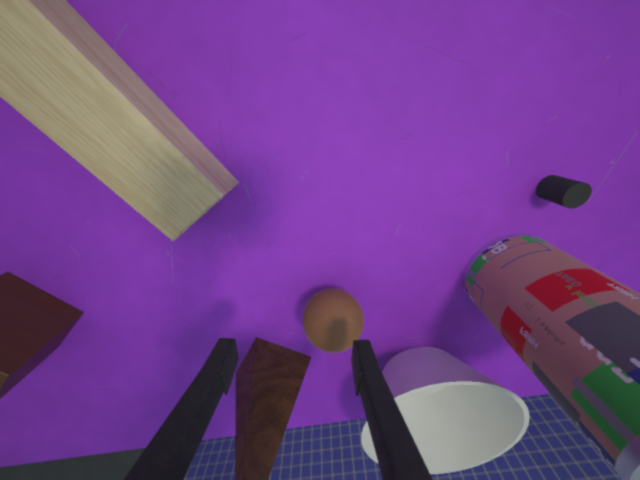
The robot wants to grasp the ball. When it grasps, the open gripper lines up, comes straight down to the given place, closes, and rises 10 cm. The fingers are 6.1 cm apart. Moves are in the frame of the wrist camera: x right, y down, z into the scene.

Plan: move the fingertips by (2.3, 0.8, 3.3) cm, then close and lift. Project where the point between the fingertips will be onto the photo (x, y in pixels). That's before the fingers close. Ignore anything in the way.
(334, 340)

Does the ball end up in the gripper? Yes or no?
No

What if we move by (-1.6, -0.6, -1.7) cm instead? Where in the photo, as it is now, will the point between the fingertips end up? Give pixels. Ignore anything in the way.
(257, 351)
